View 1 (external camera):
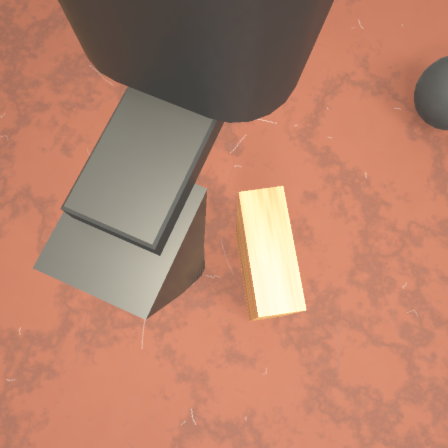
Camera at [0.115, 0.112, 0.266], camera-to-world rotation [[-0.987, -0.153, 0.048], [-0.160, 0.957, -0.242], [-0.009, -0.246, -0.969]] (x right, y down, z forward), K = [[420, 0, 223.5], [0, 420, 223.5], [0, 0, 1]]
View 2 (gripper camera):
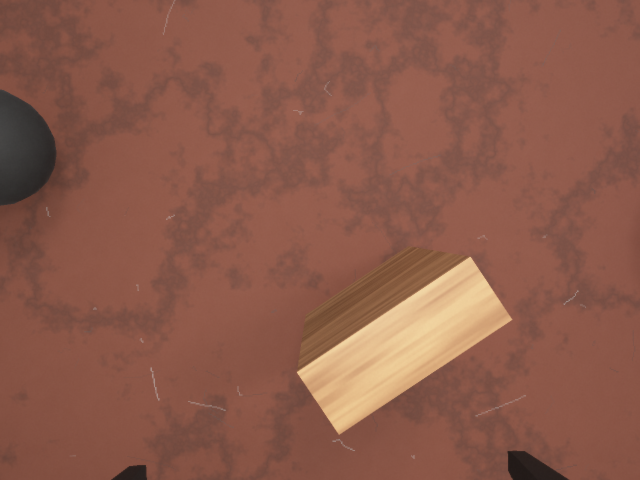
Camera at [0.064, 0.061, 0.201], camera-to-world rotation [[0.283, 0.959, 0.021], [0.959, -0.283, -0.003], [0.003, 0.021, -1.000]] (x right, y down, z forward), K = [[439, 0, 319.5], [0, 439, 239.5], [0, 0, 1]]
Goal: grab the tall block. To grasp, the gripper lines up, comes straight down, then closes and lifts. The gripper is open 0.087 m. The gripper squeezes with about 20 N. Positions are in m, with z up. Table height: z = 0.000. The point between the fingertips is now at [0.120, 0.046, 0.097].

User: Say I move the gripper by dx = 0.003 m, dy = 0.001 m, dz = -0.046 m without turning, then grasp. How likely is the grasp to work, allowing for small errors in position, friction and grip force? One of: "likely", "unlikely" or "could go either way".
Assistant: unlikely

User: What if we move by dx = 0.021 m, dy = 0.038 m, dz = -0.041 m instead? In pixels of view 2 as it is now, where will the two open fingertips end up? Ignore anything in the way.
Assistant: [322, 432] and [581, 422]

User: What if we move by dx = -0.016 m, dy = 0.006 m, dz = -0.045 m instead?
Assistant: [201, 352] and [455, 343]

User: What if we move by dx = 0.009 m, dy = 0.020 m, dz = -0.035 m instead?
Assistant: [257, 423] and [528, 413]

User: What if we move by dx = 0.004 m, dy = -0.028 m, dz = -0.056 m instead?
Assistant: [135, 423] and [372, 414]

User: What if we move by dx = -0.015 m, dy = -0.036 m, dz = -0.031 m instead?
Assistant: [59, 405] and [339, 394]

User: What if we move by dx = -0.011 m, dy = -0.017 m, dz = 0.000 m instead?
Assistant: [66, 452] and [428, 438]
